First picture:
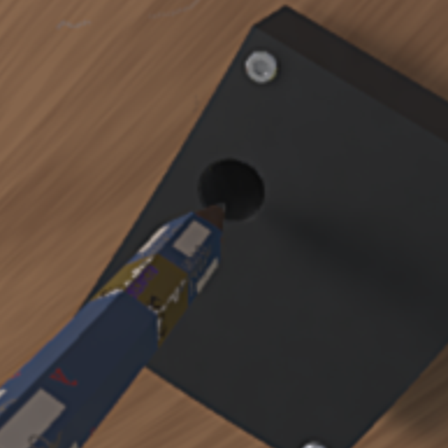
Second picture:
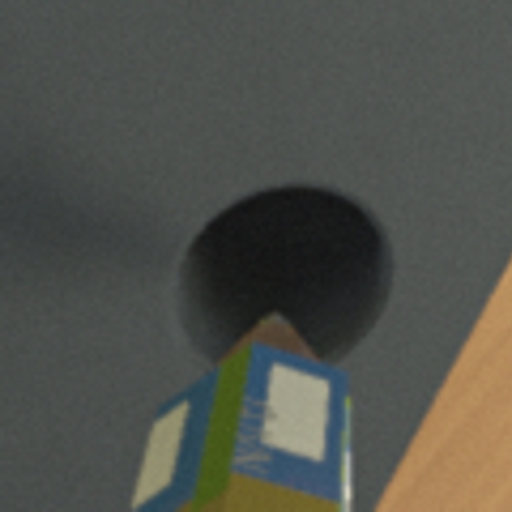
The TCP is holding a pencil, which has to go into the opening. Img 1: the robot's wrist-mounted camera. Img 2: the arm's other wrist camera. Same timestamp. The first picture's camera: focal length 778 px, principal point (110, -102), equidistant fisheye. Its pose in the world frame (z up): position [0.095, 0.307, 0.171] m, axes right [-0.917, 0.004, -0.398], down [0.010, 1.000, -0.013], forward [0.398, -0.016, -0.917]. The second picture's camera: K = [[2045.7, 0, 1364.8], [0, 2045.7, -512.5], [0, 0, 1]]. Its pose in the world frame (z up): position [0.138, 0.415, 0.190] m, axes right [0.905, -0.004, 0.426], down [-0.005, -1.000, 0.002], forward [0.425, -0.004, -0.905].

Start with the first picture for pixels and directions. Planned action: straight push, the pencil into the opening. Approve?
Yes. It's lined up and straight, so push it straight in.
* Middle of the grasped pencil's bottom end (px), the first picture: (222, 205)
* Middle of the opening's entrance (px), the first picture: (232, 191)
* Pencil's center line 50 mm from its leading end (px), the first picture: (113, 337)
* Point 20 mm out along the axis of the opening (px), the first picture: (201, 230)
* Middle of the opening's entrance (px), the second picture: (281, 282)
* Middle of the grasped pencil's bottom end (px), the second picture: (273, 323)
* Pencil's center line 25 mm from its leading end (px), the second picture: (247, 497)
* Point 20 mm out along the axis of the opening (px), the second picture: (263, 402)
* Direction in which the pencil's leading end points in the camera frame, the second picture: [-0.43, 0.00, 0.90]
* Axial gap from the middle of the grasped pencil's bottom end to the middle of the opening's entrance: 7.4 mm
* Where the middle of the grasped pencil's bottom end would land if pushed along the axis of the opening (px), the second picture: (280, 282)
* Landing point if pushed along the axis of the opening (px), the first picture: (232, 192)
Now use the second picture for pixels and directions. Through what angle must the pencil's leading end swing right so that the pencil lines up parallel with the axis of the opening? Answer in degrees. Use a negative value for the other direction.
0.0
